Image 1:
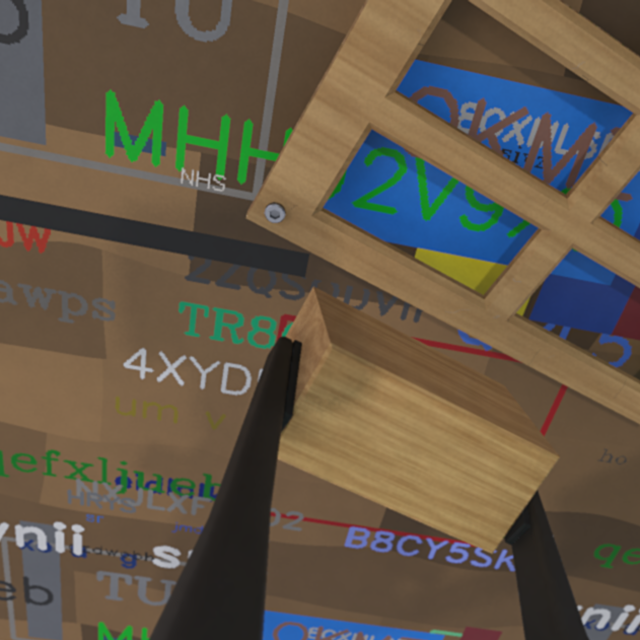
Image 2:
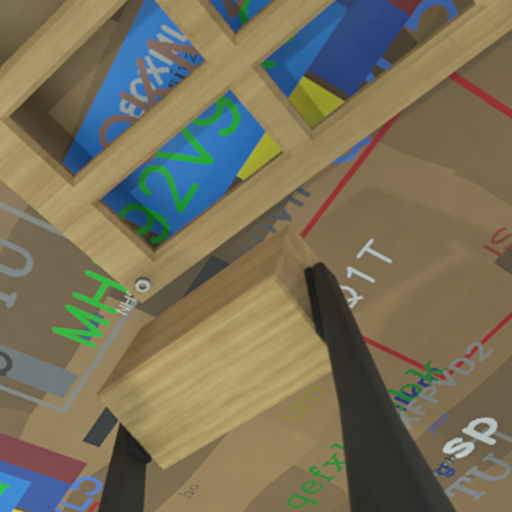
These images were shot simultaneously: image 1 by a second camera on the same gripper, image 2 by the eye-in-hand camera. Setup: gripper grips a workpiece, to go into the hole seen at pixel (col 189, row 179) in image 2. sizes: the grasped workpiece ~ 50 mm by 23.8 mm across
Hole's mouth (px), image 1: (432, 223)
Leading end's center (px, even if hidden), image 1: (385, 381)
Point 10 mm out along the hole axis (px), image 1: (434, 243)
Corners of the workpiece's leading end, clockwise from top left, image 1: (314, 289), (499, 385), (448, 463), (265, 377)
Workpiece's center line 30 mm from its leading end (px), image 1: (409, 438)
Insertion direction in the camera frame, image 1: [0.01, -0.64, 0.77]
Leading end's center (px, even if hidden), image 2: (239, 312)
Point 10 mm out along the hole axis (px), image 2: (190, 195)
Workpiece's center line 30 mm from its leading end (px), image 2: (220, 364)
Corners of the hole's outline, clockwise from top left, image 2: (98, 203), (230, 91), (284, 155), (154, 255)
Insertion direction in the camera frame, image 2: [-0.02, -0.62, 0.79]
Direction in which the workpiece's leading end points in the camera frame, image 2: [0.21, -0.41, 0.89]
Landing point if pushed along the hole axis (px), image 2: (229, 228)
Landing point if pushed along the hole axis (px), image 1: (383, 280)
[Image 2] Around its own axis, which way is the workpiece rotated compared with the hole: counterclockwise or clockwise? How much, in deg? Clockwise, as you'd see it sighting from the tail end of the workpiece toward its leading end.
0°
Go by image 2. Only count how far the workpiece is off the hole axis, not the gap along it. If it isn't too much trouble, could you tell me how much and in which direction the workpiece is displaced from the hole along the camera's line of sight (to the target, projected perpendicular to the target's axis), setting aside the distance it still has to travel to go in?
17.7 mm away from the camera
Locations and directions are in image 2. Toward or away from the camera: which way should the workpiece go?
Toward the camera
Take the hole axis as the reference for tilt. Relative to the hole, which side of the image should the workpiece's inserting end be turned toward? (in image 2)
Left
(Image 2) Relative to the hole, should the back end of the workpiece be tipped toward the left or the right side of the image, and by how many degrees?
Toward the right side, 12 degrees
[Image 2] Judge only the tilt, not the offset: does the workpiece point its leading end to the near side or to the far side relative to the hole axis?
Far side
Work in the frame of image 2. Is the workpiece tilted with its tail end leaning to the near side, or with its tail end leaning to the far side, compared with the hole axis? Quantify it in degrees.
Near side, 15°
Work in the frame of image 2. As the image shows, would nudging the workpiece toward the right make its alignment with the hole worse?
Yes
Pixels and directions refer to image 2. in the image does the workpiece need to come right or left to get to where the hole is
left
